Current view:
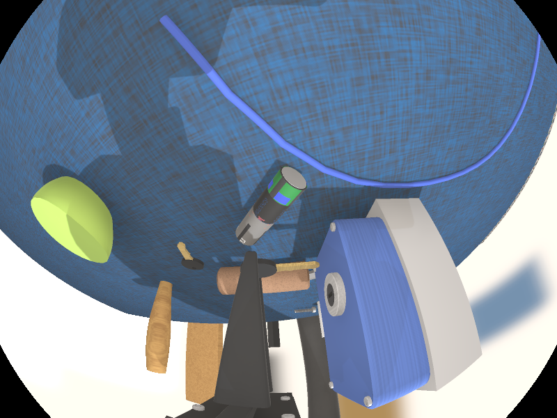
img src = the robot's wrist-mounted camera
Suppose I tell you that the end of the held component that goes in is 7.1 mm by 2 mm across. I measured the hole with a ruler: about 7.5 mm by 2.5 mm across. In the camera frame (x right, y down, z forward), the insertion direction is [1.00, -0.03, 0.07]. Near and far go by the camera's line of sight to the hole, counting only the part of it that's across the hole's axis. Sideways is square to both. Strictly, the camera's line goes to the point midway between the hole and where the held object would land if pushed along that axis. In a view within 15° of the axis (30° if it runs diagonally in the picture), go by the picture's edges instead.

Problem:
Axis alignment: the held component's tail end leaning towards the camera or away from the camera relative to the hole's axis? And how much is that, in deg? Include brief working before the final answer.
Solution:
If it were straight, the held component would be seen about 75° from end-on
It's seen about 73° from end-on
Its tail end leans 75 - 73 = 2° towards the camera, so its tip points away from the camera
Answer: towards, 2°
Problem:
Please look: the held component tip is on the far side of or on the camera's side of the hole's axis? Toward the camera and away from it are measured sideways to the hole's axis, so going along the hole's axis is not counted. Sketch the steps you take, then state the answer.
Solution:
Tip at (319, 264), hole at (330, 294)
Gap along the axis ≈ 3.3 mm
Pushed straight in, it lands at (324, 264)
Its miss has a component of 3.3 px away from the camera
Scale that way ≈ 0.52 px/mm
Offset = 3.3 / 0.52 = 6.3 mm
Answer: far side
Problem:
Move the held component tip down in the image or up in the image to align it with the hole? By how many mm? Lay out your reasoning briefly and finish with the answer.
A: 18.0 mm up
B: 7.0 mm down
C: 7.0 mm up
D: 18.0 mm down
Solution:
Tip at (319, 264), hole at (330, 294)
Gap along the axis ≈ 3.3 mm
Pushed straight in, it lands at (324, 264)
Its miss has a component of 31.1 px up in the image
Scale that way ≈ 1.73 px/mm
Offset = 31.1 / 1.73 = 18.0 mm
Answer: D
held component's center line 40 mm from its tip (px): (249, 269)
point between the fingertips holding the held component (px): (254, 262)
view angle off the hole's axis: 73°
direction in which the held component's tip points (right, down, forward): [0.99, -0.02, 0.11]
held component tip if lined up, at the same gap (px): (324, 295)
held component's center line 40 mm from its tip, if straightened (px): (249, 268)
